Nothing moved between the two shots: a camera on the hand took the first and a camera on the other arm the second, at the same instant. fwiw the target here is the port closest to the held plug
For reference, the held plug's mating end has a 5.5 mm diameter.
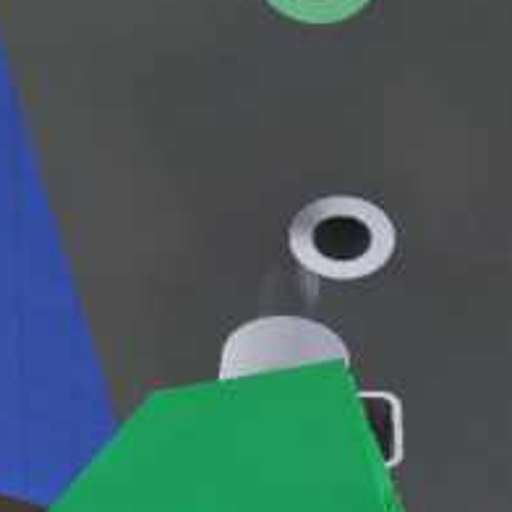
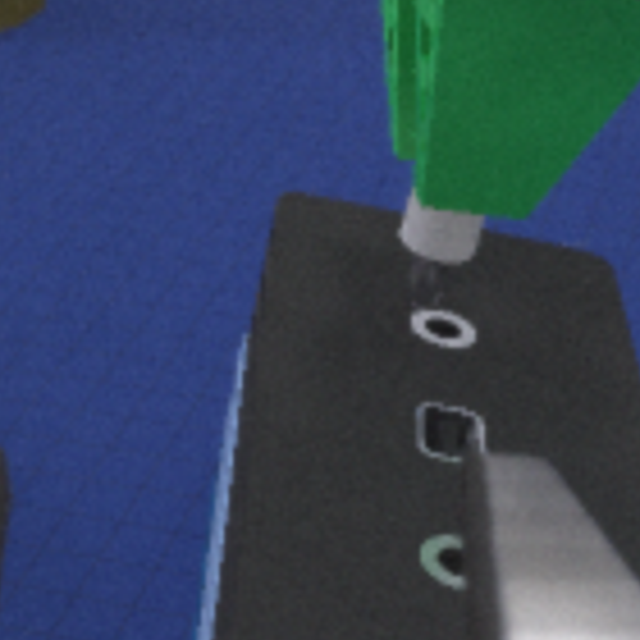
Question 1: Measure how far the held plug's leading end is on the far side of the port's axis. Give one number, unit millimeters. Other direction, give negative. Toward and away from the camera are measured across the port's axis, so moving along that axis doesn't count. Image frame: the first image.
+1.7

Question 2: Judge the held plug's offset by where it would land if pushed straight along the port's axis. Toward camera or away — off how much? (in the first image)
1.7 mm away from the camera.

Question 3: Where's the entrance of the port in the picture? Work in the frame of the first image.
[341, 238]

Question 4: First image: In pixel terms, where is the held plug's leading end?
[291, 278]

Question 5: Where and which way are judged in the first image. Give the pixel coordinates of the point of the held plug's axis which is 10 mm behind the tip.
[286, 352]

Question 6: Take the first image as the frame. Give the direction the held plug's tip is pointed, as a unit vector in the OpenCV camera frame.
[-0.01, -0.68, 0.73]

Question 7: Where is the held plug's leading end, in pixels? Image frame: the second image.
[419, 301]

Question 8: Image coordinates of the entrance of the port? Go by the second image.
[443, 328]

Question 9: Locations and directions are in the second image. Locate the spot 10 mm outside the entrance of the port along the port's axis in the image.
[458, 274]

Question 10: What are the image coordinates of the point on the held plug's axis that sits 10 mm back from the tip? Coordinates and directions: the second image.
[435, 247]

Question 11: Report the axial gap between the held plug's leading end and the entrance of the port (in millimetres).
4.6

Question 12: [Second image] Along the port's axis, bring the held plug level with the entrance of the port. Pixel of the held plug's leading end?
[413, 326]

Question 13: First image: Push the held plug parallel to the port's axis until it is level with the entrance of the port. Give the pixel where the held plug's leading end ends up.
[294, 248]
